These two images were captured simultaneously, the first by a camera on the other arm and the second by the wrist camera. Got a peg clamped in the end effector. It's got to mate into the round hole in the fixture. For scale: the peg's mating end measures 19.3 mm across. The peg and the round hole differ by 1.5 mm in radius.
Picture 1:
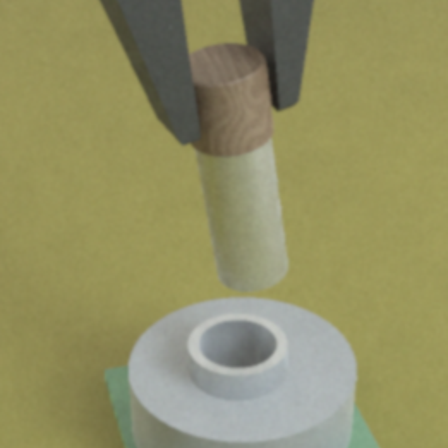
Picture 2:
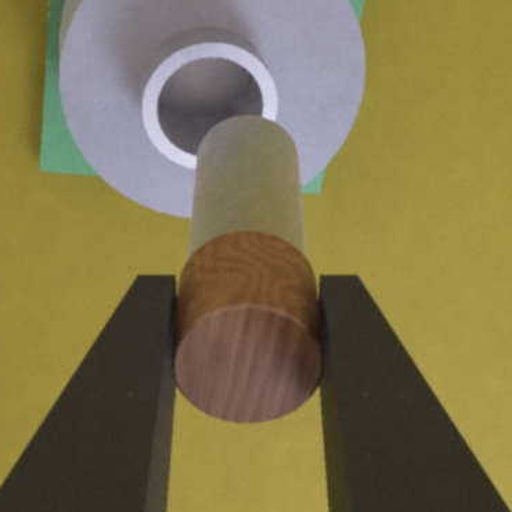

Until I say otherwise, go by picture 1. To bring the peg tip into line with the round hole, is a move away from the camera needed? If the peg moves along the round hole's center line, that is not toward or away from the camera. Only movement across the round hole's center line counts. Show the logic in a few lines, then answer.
Picture 1: tip at (252,269), round hole at (237,343)
Picture 2: tip at (247,162), round hole at (210,108)
Let g be the gap along the axis, d the offset away from picture 1's camera, and s the offset to the right in picture 1
s ≈ 3.9 mm
In picture 1 it looks 20.1 mm out along the axis: 0.79 g + 0.62 d = 20.1
In picture 2 it looks 11.4 mm out along the axis: 0.42 g - 0.7 d + 0.57 s = 11.4
Solving: g = 24.3 mm, d = 1.5 mm
=> No
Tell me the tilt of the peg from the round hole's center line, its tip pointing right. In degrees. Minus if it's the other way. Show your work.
Tip at (252,269)
50 mm back along its center line: (227,108)
If it were straight, that would be at (254,101)
The difference has a component of 26.9 px left
At about 4.08 px/mm, that's 26.9 / 4.08 = 6.6 mm
Its rear end leans asin(6.6 / 50) = 8° that way, so its tip points right
=> +8
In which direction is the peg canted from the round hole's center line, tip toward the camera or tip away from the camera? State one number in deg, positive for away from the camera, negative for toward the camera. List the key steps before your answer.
If it were straight, the peg would be seen about 56° from end-on
It's seen about 53° from end-on
Its rear end leans 56 - 53 = 3° toward the camera, so its tip points away from the camera
=> +3
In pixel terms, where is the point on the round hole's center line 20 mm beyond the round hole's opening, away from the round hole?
(238,285)
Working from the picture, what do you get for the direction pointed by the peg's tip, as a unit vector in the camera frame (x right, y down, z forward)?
[0.11, 0.78, 0.62]
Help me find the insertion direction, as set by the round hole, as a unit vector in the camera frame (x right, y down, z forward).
[-0.02, 0.82, 0.57]
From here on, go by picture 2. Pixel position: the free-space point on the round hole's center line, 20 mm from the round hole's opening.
(222,152)
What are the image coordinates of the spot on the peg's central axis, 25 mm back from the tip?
(247,230)
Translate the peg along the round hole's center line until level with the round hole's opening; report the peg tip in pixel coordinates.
(230,108)
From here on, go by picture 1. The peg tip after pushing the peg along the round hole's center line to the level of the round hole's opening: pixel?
(251,340)
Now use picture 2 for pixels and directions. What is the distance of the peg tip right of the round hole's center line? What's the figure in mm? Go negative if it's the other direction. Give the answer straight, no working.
+4.0
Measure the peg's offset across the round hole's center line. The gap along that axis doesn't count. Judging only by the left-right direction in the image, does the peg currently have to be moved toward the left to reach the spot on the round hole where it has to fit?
Yes
